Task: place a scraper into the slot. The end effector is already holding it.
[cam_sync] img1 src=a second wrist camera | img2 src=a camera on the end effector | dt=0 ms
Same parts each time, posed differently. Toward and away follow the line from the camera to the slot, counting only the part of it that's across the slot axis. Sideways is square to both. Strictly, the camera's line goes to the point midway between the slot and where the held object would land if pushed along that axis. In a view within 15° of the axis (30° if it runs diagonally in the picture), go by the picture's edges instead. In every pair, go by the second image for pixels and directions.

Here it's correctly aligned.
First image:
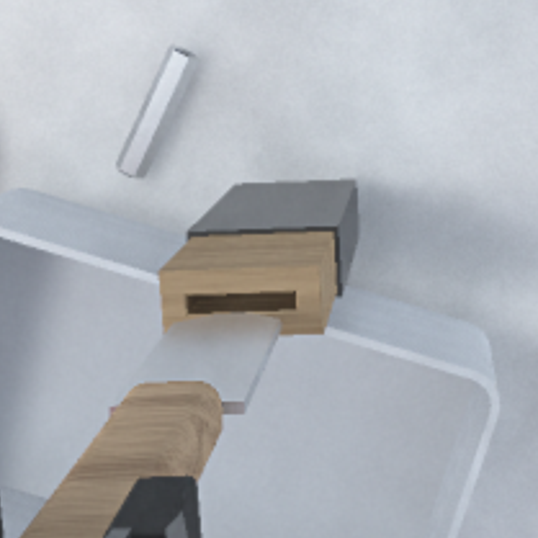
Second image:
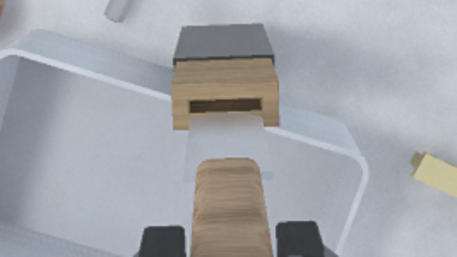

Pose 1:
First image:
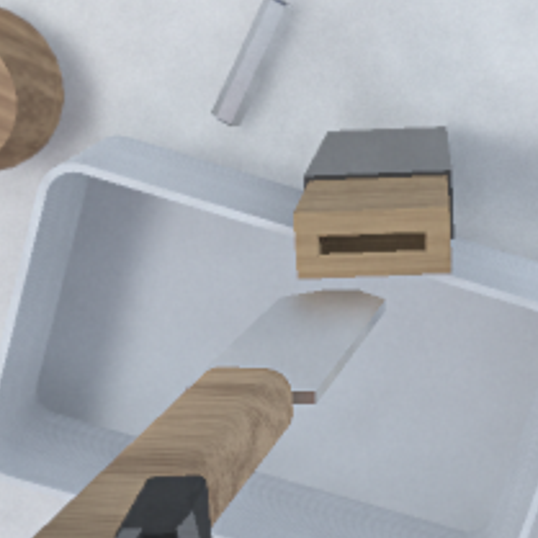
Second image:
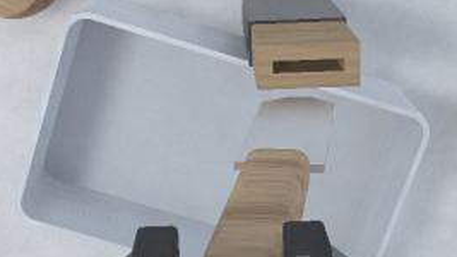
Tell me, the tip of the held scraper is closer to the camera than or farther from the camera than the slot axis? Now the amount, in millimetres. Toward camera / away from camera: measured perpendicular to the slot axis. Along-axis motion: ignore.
Farther, 2.0 mm
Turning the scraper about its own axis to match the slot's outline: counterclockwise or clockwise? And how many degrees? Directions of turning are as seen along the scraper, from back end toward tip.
0°

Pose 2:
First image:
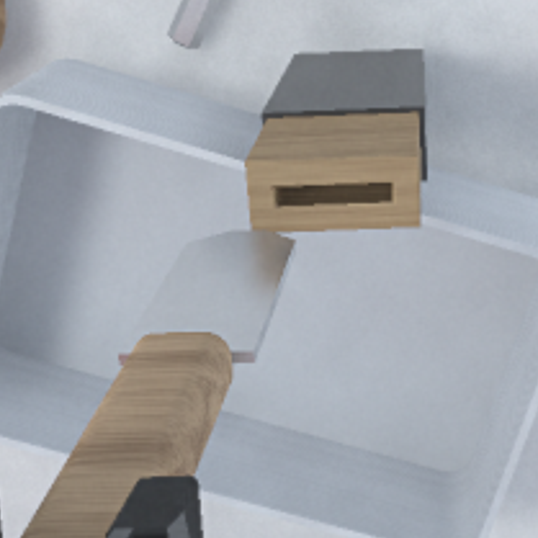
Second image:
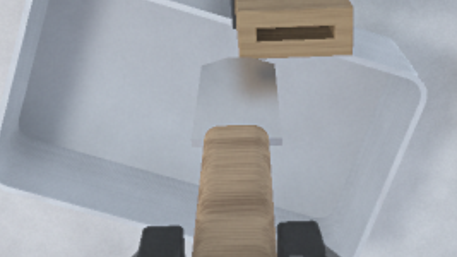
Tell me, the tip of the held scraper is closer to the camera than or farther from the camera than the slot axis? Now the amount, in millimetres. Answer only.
Farther, 3.9 mm
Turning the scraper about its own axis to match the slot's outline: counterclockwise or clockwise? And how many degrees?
0°

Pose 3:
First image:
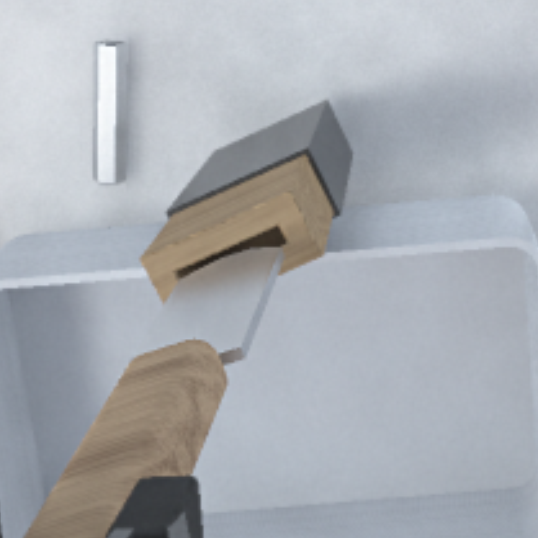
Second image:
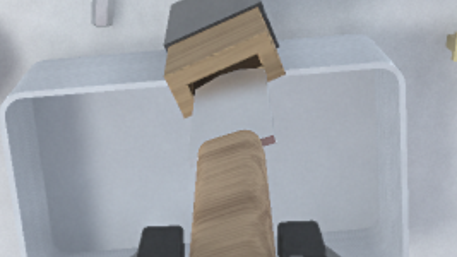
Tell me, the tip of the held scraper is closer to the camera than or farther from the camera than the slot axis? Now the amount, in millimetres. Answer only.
Closer, 0.8 mm
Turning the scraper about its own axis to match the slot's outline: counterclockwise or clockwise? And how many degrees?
Counterclockwise, 6°

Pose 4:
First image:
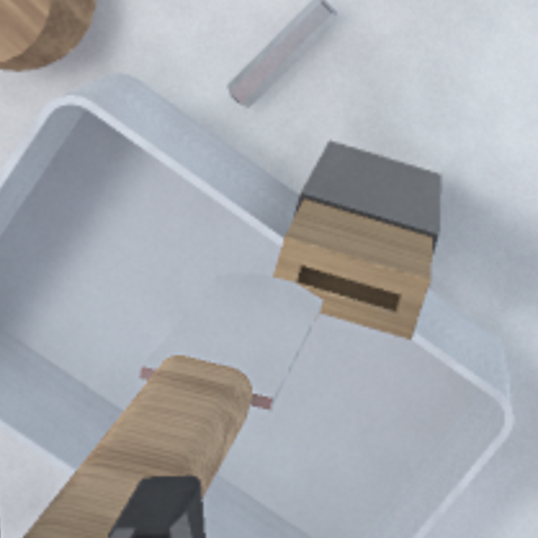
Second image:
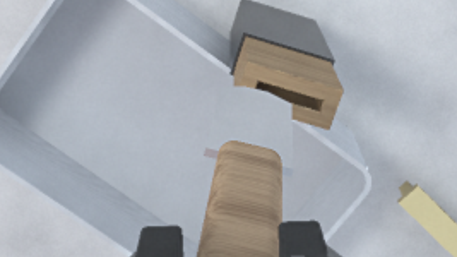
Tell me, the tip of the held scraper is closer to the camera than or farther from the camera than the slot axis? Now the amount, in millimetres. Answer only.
Closer, 12.5 mm
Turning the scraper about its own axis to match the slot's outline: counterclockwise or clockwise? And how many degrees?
Clockwise, 4°
